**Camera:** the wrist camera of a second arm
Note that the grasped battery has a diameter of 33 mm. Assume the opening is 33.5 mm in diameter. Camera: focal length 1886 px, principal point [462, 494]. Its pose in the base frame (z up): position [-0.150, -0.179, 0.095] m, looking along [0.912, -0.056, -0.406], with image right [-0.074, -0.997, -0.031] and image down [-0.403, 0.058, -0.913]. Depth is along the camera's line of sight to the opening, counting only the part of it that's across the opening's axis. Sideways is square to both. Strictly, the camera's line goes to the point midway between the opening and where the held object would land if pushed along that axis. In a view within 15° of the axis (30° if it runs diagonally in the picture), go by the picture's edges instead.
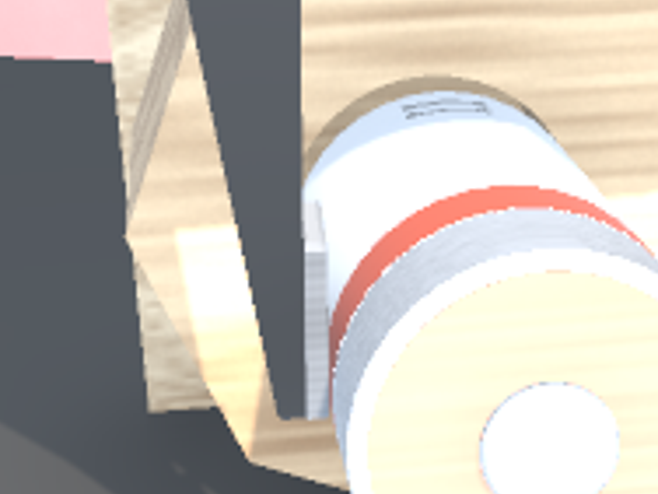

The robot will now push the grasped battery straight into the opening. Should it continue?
Yes. It's lined up and straight, so push it straight in.
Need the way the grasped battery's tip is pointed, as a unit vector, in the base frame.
[1.00, 0.08, 0.00]
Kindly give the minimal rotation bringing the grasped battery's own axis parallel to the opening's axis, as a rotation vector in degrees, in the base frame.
[0, 0, 0]
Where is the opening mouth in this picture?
[433, 222]
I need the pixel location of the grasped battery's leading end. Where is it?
[441, 239]
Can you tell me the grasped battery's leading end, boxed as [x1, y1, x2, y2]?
[293, 91, 585, 379]
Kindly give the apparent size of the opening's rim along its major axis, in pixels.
293
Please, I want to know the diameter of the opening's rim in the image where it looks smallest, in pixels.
280
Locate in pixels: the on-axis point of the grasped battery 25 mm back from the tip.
[477, 309]
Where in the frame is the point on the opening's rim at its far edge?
[493, 345]
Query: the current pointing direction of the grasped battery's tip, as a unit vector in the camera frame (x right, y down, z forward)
[-0.15, -0.40, 0.90]
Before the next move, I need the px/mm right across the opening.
8.8
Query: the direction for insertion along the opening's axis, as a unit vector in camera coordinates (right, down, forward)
[-0.15, -0.40, 0.91]
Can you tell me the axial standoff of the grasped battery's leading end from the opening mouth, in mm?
7.1
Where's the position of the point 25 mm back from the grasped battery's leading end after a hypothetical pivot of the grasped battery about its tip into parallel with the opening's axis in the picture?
[475, 309]
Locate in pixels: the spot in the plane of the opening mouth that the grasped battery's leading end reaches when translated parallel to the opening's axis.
[433, 222]
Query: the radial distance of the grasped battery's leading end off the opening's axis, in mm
0.1
